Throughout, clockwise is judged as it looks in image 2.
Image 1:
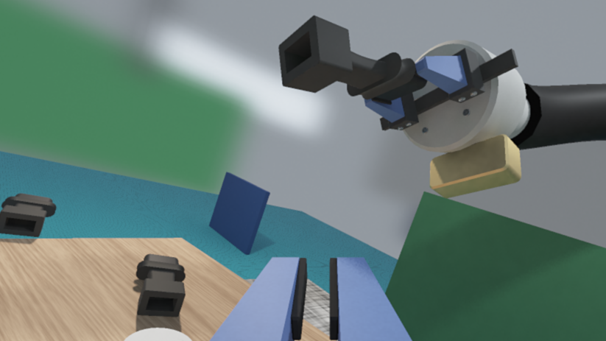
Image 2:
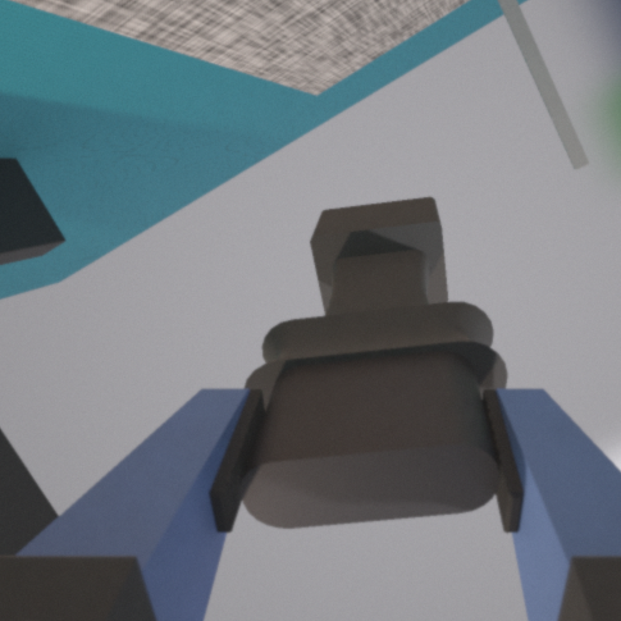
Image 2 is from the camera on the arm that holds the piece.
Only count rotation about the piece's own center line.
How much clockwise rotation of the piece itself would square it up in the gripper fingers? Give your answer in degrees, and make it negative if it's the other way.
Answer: +7
